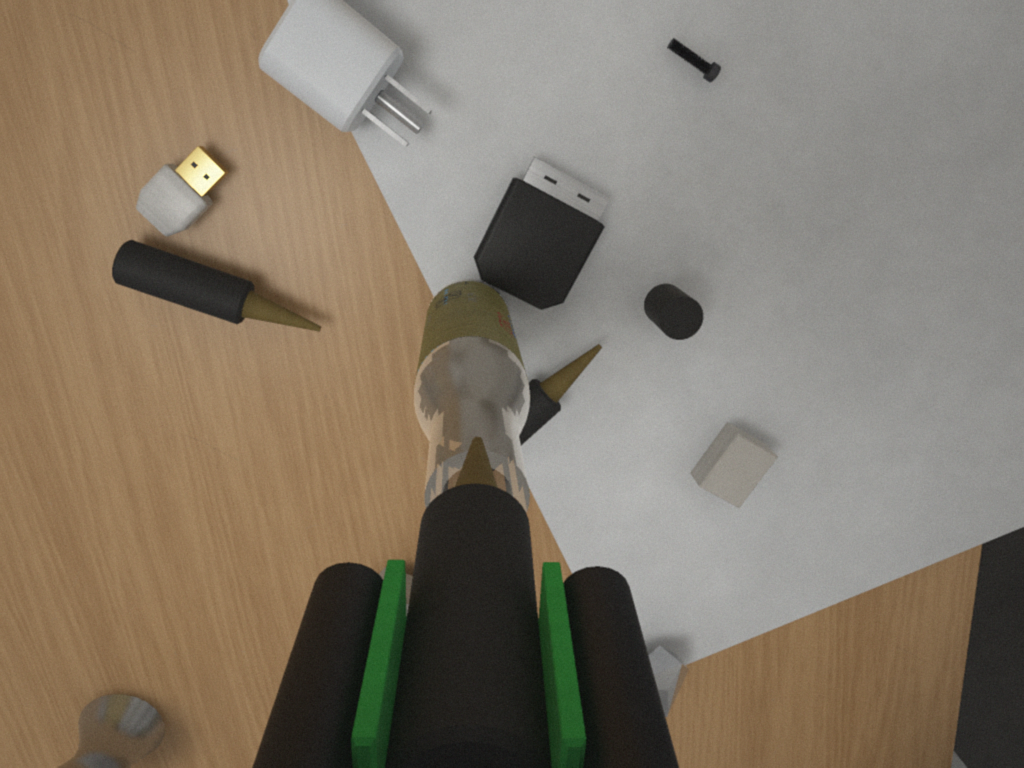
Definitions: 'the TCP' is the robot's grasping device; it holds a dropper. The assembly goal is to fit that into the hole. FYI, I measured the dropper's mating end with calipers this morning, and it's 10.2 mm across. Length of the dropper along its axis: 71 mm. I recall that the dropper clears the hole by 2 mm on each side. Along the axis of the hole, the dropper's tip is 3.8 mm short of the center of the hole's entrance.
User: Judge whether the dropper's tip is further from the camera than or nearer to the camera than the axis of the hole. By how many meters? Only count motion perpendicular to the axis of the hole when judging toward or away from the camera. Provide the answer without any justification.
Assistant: 0.014 m nearer
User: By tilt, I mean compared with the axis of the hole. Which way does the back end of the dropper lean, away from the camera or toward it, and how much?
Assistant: Away from the camera, 4 degrees.
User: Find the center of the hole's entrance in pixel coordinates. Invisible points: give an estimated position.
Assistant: (477,498)
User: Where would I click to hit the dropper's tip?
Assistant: (477,441)
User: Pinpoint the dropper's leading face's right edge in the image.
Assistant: (483,441)
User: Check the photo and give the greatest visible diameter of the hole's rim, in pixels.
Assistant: 72
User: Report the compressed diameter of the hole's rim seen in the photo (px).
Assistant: 64
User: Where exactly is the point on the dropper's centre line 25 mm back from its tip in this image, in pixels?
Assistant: (475,518)
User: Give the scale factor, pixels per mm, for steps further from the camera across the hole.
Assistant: 4.5
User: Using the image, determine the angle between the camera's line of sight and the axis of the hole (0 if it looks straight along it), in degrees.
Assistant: 28
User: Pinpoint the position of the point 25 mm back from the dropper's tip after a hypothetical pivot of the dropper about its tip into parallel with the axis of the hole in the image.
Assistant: (481,507)
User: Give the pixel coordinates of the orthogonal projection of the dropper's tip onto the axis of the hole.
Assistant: (477,507)
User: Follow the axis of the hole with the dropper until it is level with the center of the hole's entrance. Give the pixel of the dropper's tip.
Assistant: (477,433)
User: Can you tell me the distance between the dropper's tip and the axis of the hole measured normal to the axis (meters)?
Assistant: 0.014
